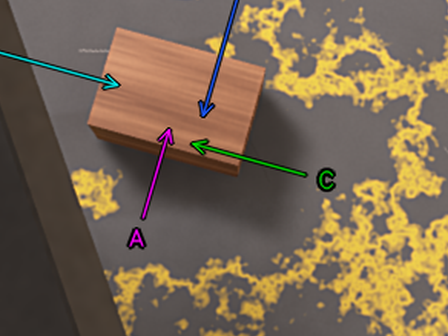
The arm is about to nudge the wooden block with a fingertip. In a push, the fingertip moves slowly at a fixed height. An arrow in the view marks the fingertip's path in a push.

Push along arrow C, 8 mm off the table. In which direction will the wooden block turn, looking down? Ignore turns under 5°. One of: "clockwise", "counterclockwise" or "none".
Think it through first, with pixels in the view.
The push goes from (305, 174) to (193, 143).
In the view, it goes mostly left.
The center of mass is at (178, 104).
The push's line passes below the center of mass.
Pushing left, below the center of mass, turns it clockwise.
Answer: clockwise
